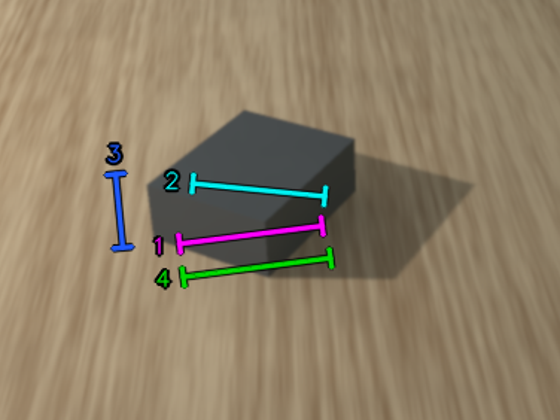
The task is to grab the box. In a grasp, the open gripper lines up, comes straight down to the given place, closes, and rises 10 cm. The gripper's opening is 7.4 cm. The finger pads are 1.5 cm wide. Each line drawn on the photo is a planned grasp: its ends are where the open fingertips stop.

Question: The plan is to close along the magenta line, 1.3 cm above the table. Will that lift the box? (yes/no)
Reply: no
